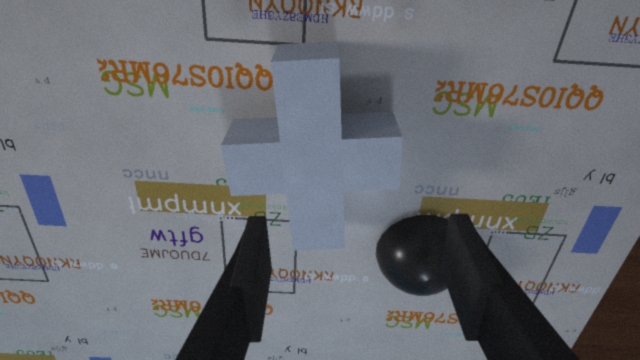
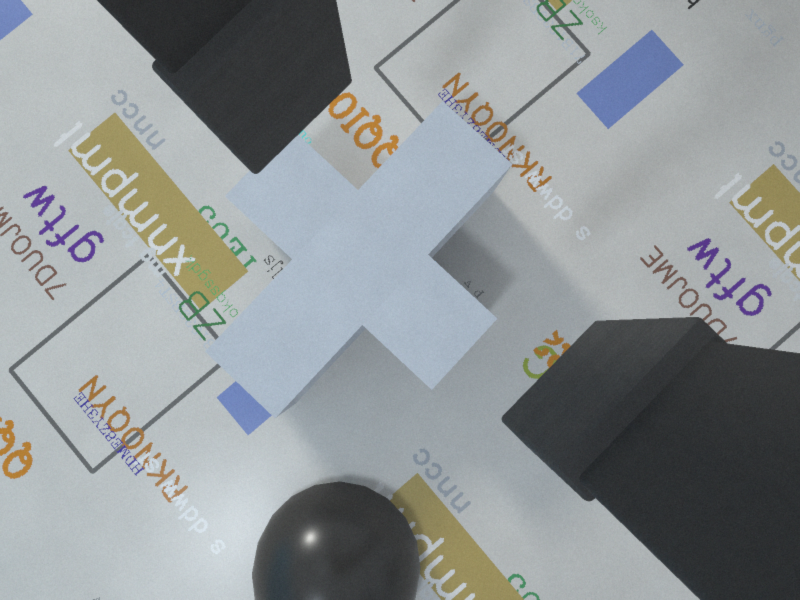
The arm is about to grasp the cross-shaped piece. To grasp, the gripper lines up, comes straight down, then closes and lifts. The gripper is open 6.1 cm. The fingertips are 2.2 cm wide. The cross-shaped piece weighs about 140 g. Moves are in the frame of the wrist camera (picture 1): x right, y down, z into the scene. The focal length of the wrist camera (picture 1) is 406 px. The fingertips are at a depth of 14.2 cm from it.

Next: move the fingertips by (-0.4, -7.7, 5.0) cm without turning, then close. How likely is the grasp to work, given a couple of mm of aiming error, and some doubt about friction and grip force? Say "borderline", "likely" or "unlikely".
borderline

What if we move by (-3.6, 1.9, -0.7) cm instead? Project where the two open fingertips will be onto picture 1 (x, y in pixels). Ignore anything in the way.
(158, 304) and (340, 302)

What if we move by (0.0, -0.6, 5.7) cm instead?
(283, 212) and (408, 211)
